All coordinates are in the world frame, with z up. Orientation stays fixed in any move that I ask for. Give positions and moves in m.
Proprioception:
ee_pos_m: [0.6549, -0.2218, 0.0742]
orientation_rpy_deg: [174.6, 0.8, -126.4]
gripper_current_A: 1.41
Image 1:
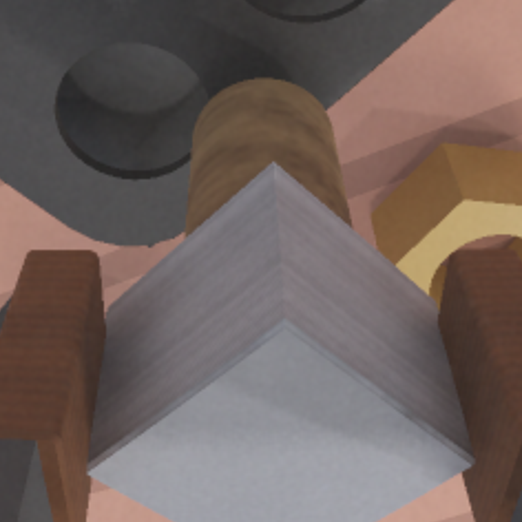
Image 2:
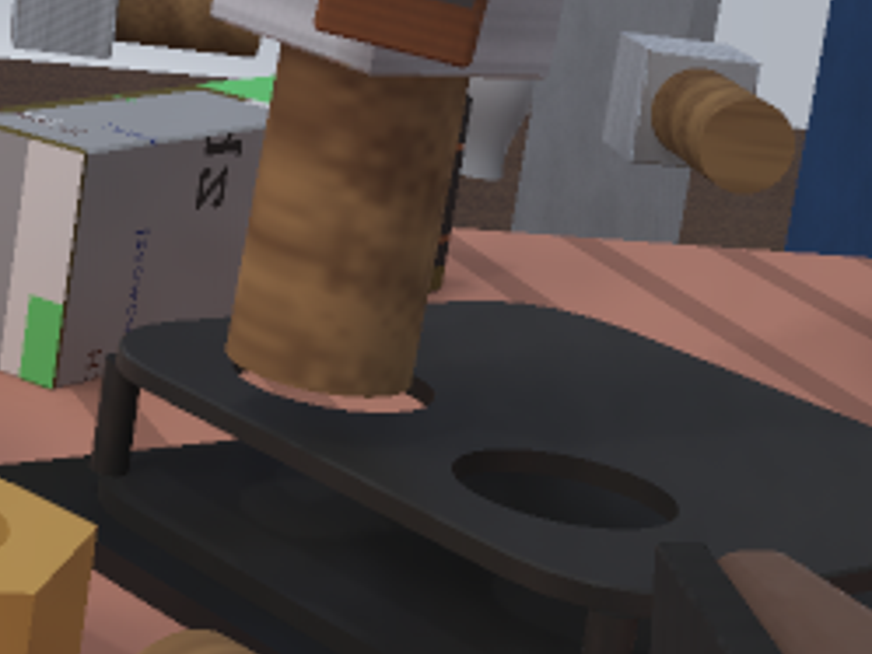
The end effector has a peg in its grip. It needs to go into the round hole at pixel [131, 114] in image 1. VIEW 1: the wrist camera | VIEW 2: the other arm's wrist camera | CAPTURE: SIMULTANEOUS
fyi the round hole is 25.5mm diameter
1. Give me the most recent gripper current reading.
1.41 A
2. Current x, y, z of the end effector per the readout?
[0.6549, -0.2218, 0.0742]
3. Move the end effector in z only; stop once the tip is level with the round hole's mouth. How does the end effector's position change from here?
[0.0000, 0.0000, -0.0072]
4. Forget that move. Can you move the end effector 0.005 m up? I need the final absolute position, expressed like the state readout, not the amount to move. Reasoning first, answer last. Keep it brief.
Now at [0.6549, -0.2218, 0.0742]
Move by [0.0000, 0.0000, 0.0050]
x: 0.6549 + 0.0000 = 0.6549
y: -0.2218 + 0.0000 = -0.2218
z: 0.0742 + 0.0050 = 0.0792
So: [0.6549, -0.2218, 0.0792]
